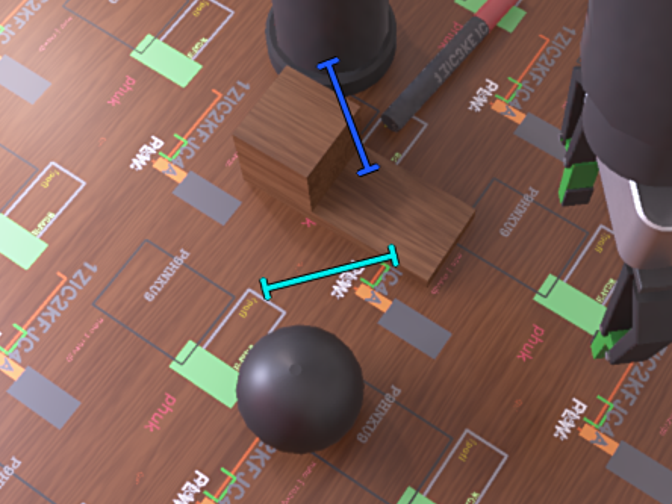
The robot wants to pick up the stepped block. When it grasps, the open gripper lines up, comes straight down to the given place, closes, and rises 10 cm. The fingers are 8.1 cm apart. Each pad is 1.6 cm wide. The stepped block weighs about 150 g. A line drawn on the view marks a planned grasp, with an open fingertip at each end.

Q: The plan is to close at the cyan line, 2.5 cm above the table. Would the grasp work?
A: No
